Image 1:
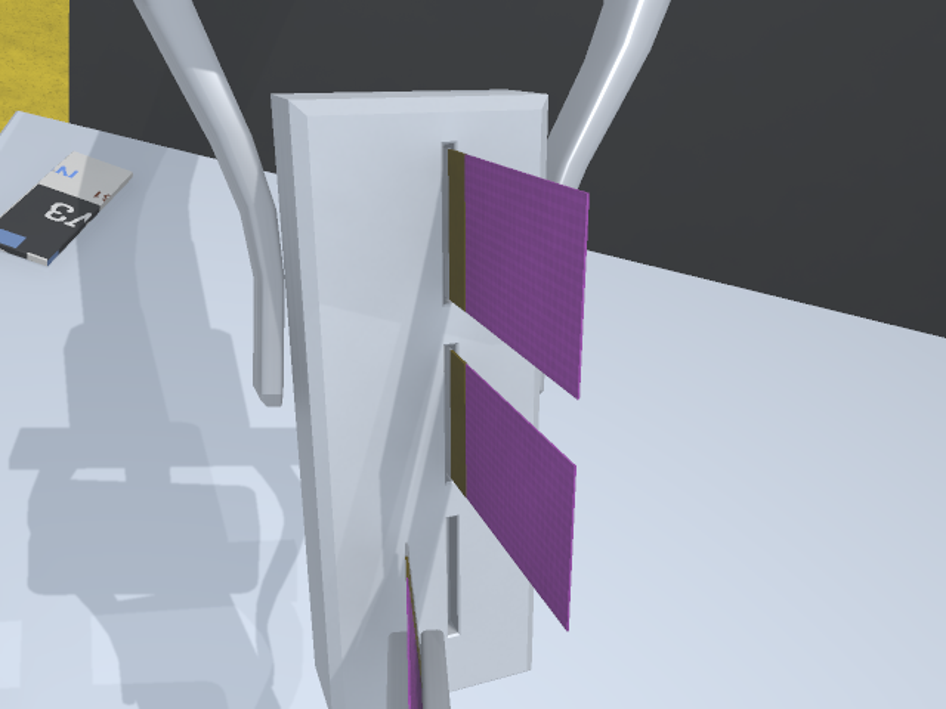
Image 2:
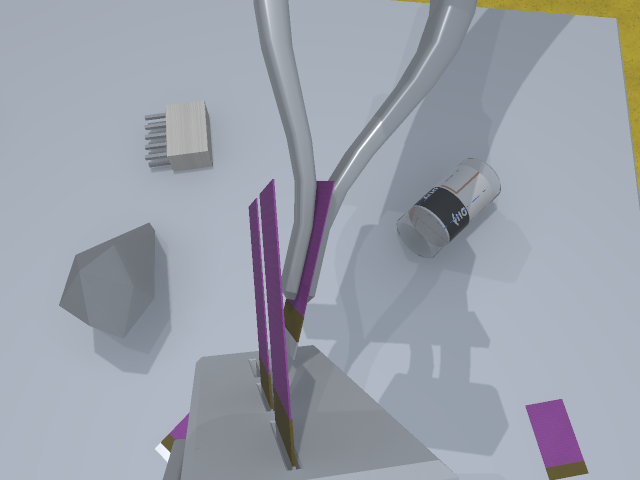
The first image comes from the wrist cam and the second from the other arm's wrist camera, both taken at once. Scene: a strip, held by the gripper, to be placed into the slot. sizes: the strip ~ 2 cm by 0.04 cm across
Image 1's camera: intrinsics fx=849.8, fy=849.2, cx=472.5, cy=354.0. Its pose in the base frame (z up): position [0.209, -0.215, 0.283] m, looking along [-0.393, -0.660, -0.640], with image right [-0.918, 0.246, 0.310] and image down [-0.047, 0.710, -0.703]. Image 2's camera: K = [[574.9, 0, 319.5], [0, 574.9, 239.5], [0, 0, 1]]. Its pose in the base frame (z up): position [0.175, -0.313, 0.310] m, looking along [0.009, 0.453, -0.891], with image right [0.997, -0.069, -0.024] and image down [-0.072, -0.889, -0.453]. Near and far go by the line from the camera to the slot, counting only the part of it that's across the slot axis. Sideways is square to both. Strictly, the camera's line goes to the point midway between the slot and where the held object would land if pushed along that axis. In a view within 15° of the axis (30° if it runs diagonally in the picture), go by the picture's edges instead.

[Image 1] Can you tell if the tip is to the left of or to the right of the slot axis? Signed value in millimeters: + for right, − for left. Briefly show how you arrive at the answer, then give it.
Tip at (414, 604), slot at (453, 578)
Gap along the axis ≈ 3.9 mm
Pushed straight in, it lands at (406, 589)
Its miss has a component of 46.7 px left
Scale that way ≈ 6.69 px/mm
Offset = 46.7 / 6.69 = 7.0 mm
Answer: -7.0
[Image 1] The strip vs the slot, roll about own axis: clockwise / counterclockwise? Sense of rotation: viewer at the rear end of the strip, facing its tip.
counterclockwise
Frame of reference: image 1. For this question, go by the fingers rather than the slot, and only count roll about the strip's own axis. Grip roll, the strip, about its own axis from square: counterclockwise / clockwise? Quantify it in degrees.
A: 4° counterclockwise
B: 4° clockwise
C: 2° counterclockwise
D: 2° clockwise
A
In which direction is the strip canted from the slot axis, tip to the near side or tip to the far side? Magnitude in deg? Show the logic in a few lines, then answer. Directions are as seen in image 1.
Tip at (414, 604)
20 mm back along its center line: (416, 690)
If it were straight, that would be at (461, 696)
The difference has a component of 24.3 px to the near side
At about 5.96 px/mm, that's 24.3 / 5.96 = 4.1 mm
Its rear end leans asin(4.1 / 20) = 12° that way, so its tip points to the far side
Answer: far side, 12°
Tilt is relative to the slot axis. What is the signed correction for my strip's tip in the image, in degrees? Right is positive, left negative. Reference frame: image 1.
-12°
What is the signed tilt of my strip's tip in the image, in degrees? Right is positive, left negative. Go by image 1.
12°
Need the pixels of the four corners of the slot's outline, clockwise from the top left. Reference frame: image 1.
(447, 518), (457, 516), (458, 634), (448, 636)
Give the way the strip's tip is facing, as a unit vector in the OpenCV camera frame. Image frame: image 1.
[-0.08, -0.24, 0.97]
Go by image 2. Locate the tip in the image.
(285, 347)
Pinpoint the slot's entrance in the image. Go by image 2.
(255, 367)
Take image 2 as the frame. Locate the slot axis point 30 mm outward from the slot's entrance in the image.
(246, 241)
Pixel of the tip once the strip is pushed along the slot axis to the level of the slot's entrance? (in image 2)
(286, 363)
